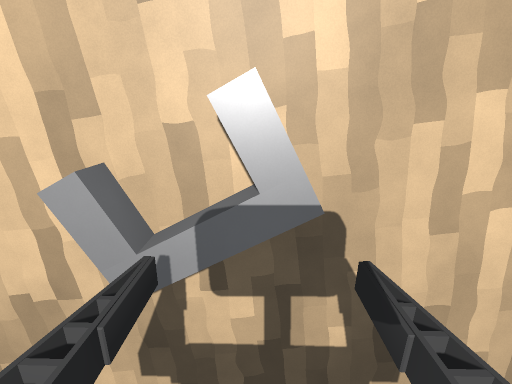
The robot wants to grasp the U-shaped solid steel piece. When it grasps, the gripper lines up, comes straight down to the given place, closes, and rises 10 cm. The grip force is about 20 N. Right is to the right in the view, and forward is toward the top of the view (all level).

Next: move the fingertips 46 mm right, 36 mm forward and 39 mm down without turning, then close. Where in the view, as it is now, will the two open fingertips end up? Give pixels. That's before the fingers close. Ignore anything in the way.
[253, 178] and [418, 181]

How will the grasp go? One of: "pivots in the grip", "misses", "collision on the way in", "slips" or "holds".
collision on the way in
